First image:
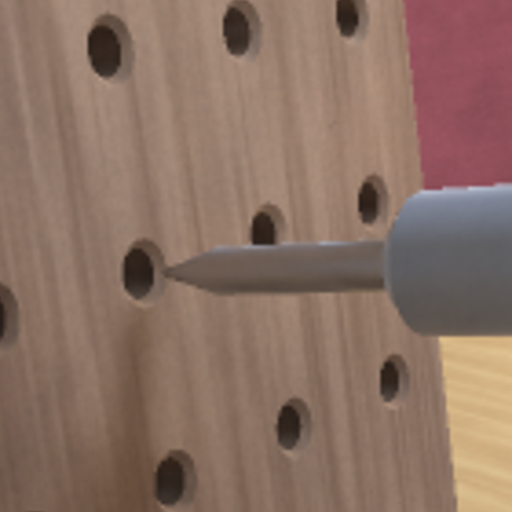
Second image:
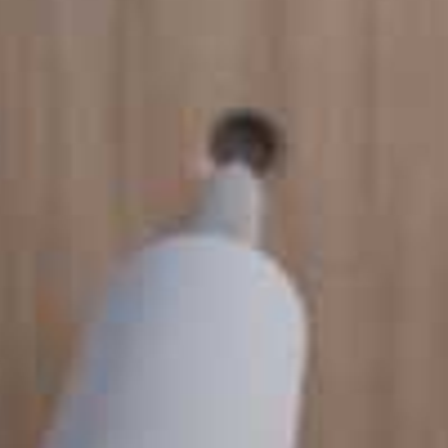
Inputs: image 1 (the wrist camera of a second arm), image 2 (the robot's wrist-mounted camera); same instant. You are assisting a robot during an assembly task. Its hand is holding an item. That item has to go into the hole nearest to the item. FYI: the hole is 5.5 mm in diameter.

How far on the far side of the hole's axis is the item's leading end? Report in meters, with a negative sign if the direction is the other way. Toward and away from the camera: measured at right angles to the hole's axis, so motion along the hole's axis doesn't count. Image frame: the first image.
-0.0001
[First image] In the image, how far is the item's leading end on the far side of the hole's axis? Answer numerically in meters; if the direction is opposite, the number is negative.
-0.0001
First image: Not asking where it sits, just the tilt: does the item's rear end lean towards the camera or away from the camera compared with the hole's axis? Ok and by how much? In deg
0 degrees
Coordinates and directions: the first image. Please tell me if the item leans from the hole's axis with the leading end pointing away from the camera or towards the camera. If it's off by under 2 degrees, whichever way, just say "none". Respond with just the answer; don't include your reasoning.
none
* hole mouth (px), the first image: (144, 273)
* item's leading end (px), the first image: (164, 273)
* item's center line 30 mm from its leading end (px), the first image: (407, 264)
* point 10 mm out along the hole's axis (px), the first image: (218, 270)
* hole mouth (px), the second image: (241, 152)
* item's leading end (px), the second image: (237, 164)
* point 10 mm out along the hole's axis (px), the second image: (232, 196)
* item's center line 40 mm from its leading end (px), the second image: (186, 389)
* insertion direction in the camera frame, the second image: [-0.06, -0.18, 0.98]
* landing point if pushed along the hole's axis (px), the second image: (240, 152)
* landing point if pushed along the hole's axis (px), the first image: (144, 274)
